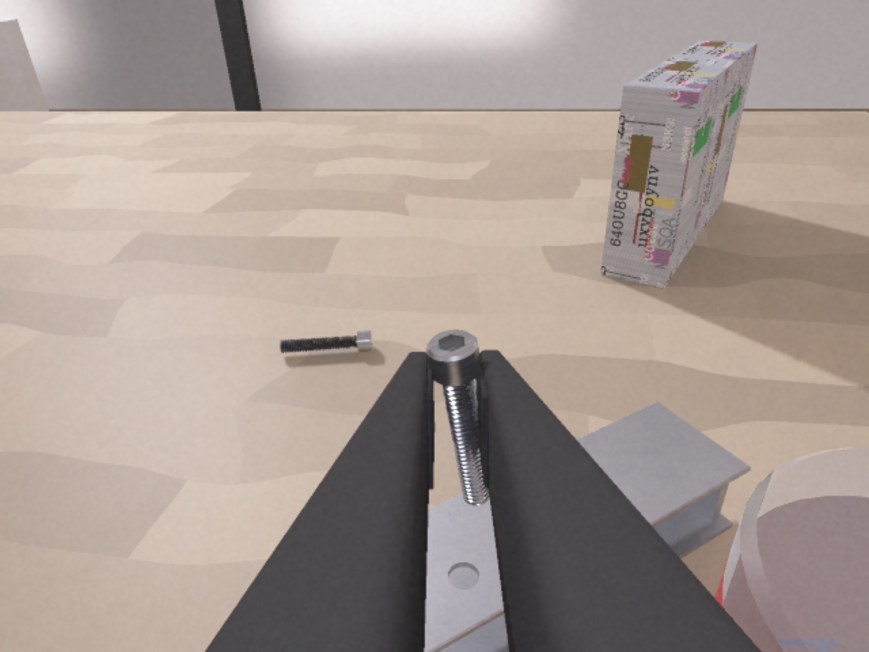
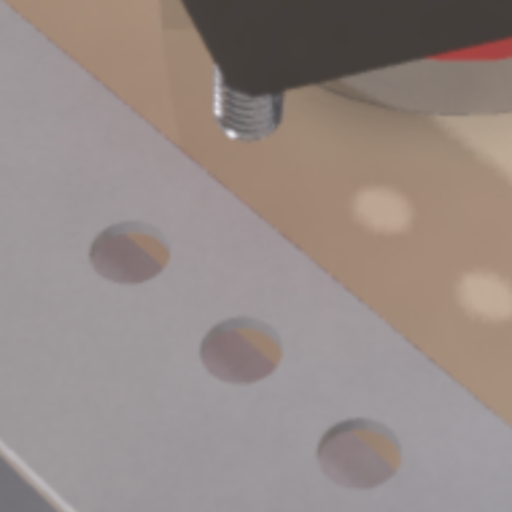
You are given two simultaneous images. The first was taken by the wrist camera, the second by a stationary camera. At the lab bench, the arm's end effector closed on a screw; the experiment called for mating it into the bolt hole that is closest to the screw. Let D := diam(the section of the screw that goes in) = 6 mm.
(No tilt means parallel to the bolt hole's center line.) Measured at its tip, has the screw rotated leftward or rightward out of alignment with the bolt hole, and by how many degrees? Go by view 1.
Rightward, 7°
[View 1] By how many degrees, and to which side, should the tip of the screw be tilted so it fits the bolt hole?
7° to the left
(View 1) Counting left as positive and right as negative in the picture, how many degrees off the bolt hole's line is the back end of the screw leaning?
7°
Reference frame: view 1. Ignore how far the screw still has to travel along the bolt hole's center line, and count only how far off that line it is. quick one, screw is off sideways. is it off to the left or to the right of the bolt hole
to the right
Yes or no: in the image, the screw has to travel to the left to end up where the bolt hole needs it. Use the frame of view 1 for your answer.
Yes
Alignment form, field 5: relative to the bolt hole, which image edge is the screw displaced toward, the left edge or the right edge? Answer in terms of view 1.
Right edge
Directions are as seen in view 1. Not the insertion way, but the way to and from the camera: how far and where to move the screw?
2 mm farther from the camera
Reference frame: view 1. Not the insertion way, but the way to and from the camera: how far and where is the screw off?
2 mm too close to the camera
